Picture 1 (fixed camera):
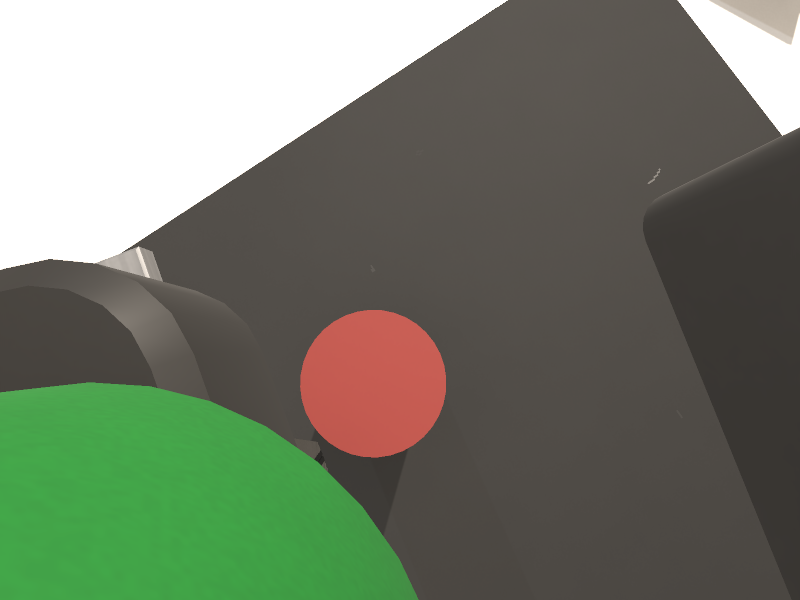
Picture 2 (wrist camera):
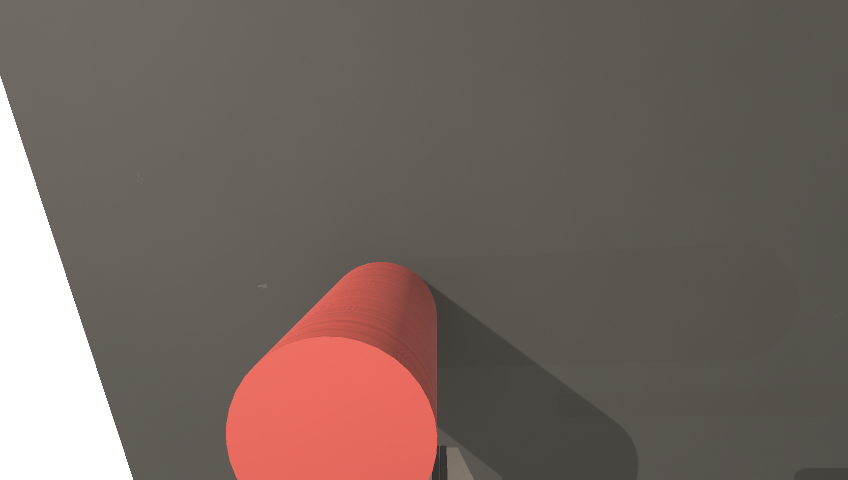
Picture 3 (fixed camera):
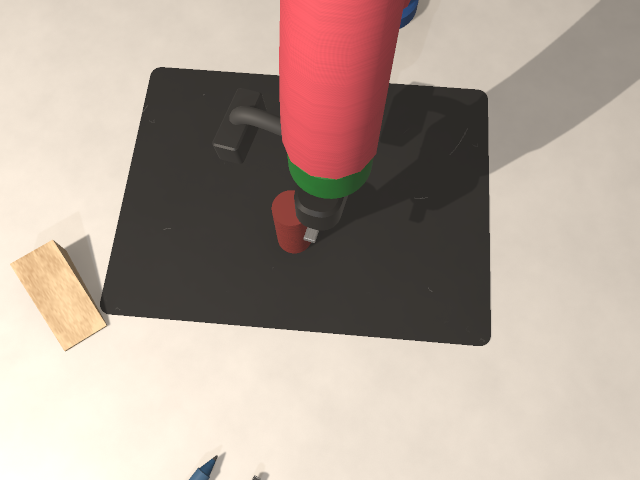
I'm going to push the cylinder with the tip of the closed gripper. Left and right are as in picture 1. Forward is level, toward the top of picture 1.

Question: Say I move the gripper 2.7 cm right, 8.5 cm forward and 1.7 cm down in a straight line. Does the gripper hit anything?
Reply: Yes.
